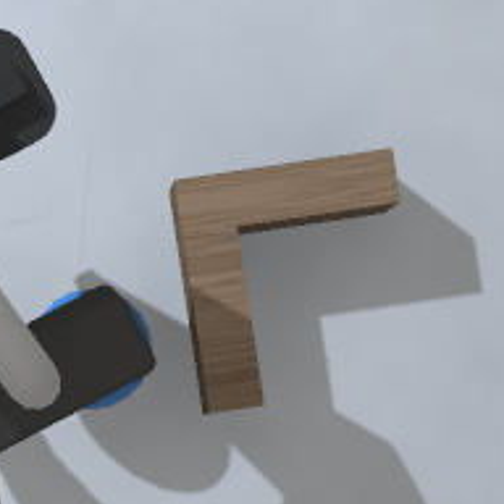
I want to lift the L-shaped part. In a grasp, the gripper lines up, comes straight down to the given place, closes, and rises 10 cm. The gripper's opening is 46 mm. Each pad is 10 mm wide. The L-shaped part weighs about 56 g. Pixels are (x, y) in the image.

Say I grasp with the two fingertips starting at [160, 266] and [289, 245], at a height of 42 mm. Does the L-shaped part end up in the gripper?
No.
